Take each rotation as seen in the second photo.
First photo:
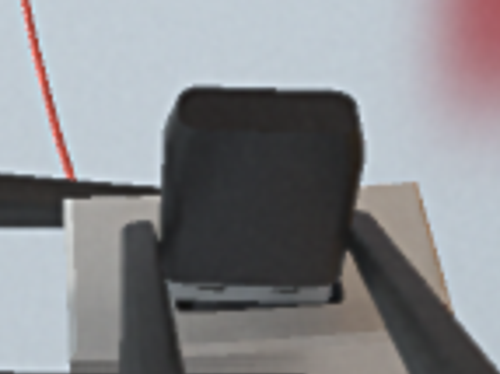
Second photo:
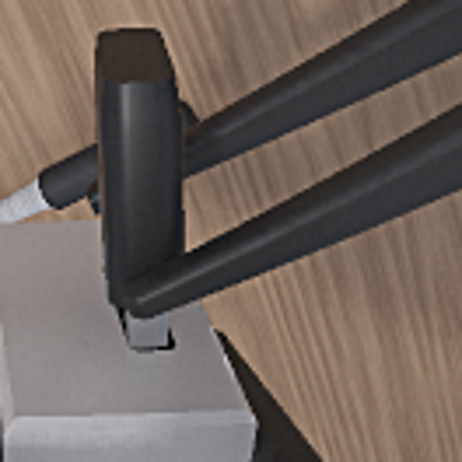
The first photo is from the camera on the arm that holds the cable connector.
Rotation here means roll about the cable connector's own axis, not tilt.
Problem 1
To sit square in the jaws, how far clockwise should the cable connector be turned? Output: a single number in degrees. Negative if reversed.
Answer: -6
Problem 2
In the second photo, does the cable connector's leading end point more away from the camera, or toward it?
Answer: Away
